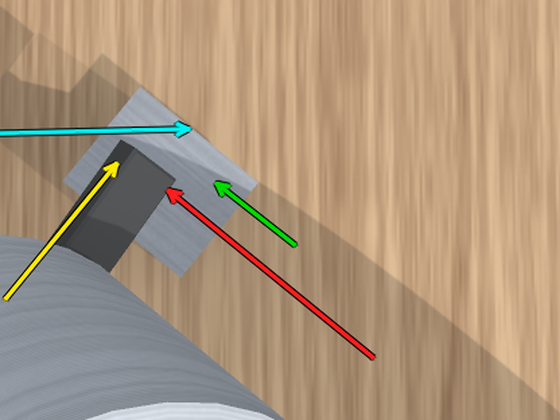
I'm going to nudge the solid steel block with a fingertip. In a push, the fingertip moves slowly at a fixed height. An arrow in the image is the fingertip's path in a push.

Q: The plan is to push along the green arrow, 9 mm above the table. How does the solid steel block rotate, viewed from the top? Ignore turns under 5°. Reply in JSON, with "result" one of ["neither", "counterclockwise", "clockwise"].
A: {"result": "counterclockwise"}
